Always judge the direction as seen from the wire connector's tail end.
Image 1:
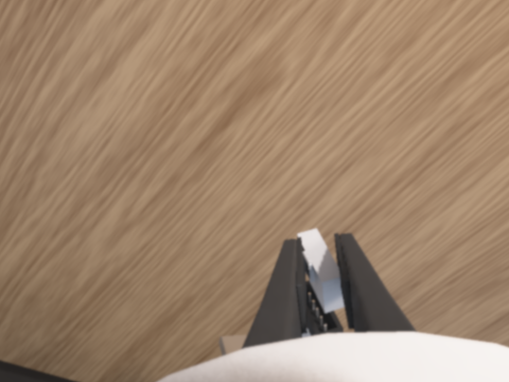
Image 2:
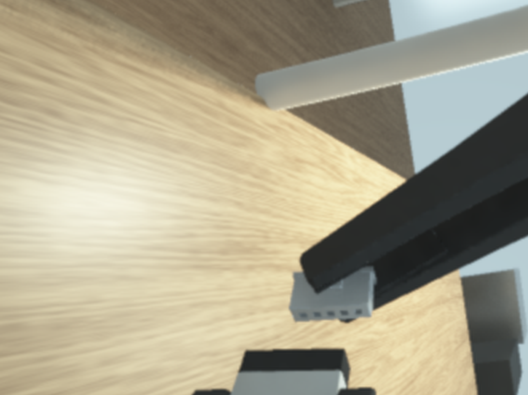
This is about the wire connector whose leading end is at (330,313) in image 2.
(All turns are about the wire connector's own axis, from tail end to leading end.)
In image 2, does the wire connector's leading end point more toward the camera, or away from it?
toward
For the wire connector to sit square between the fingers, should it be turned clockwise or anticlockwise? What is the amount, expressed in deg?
15° clockwise
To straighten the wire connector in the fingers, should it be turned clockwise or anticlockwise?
clockwise
